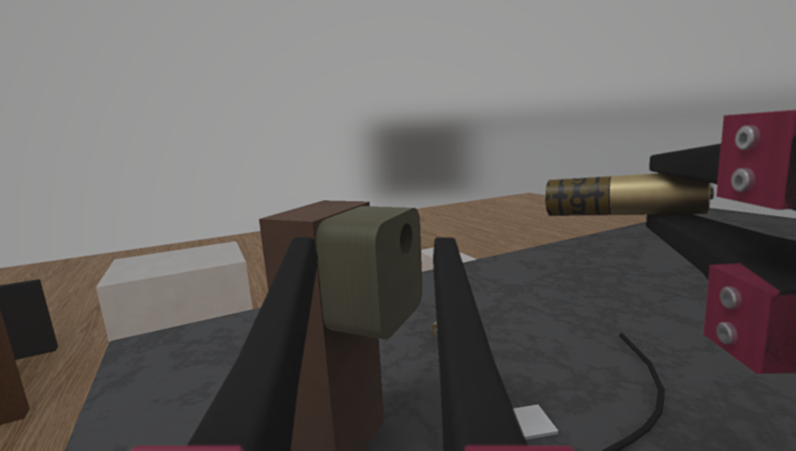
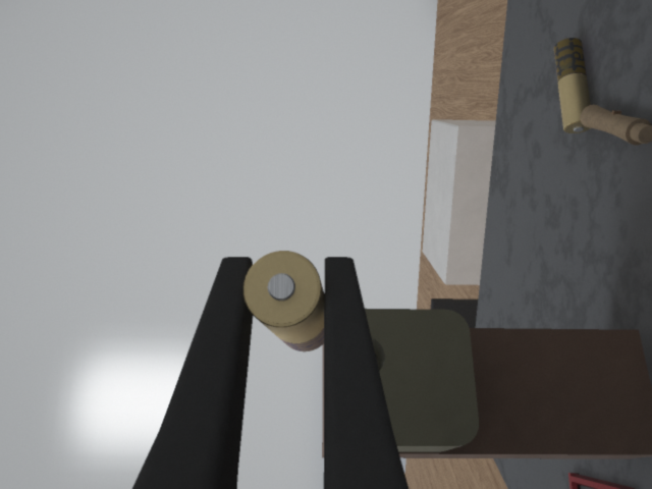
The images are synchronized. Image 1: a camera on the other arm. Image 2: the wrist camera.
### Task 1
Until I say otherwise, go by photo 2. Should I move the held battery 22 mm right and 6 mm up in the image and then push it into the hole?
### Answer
No. Tilt the held battery's back end 5° right and 8° up in the image, pivoting on its tip. Then make that move, and slide it straight in.
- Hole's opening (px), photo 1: [406, 238]
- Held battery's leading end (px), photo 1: [548, 197]
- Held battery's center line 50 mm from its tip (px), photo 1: [708, 192]
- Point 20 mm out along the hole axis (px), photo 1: [445, 241]
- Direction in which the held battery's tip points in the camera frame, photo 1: [-0.84, 0.00, 0.54]
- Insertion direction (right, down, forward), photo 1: [-0.91, -0.05, 0.41]
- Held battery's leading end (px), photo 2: [305, 324]
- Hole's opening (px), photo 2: [364, 356]
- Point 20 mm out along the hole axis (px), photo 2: [370, 343]
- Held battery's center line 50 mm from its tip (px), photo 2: [282, 287]
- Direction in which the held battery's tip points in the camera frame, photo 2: [0.05, 0.27, 0.96]
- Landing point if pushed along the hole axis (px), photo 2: [305, 371]
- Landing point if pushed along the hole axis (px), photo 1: [399, 195]

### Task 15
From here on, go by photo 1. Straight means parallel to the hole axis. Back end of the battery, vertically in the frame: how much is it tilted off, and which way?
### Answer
3°, up
